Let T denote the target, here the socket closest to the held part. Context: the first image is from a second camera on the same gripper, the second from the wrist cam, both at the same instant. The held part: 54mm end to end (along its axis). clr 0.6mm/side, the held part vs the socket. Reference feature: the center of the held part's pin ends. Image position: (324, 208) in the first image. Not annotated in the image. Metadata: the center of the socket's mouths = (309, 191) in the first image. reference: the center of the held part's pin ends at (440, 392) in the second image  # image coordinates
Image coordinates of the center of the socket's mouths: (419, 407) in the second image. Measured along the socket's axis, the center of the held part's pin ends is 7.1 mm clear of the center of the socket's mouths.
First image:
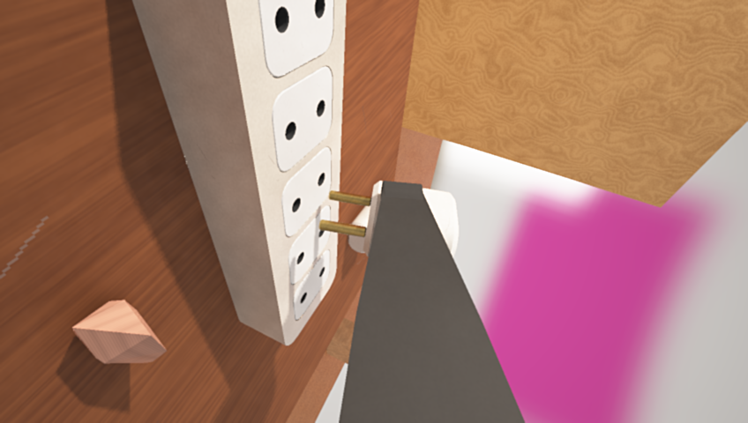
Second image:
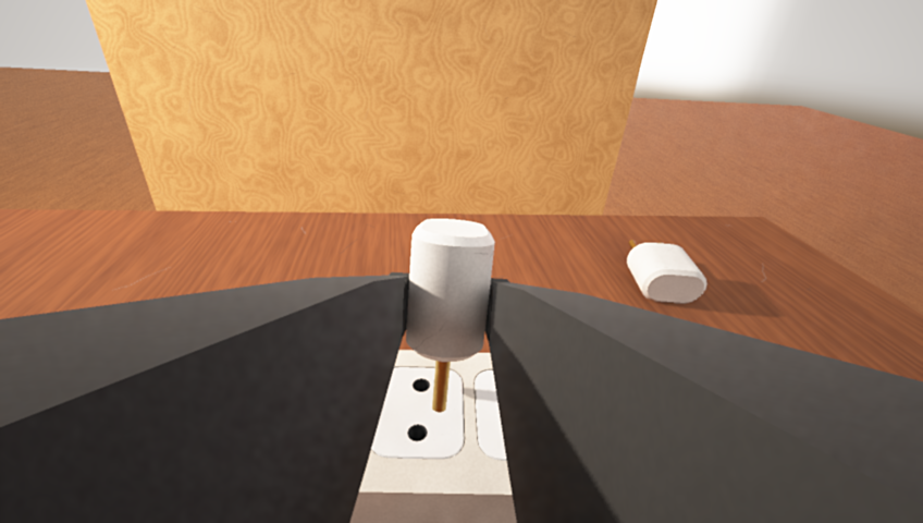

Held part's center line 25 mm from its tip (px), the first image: (383, 218)
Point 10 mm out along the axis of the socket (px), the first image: (330, 199)
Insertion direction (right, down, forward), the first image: [-0.91, -0.35, 0.24]
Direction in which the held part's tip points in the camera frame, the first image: [-0.99, -0.17, -0.01]
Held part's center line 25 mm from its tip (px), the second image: (446, 319)
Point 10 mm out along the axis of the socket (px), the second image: (419, 386)
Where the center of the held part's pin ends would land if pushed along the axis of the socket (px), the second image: (439, 407)
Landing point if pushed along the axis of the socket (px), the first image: (310, 203)

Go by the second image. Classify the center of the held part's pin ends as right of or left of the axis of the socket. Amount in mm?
6.4 mm right

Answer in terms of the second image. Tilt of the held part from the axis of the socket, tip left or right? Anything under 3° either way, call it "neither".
neither

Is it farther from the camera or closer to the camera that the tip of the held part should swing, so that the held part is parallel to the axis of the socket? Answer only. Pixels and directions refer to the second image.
Farther

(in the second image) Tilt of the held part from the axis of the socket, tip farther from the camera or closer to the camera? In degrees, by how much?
18° closer

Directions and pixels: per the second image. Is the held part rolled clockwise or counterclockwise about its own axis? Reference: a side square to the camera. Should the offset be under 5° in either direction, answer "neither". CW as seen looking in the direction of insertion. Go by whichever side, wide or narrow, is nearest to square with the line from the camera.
neither

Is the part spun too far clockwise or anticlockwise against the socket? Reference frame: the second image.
clockwise

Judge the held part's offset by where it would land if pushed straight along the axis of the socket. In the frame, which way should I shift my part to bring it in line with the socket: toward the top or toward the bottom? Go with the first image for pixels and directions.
top

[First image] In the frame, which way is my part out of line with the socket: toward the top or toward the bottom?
bottom
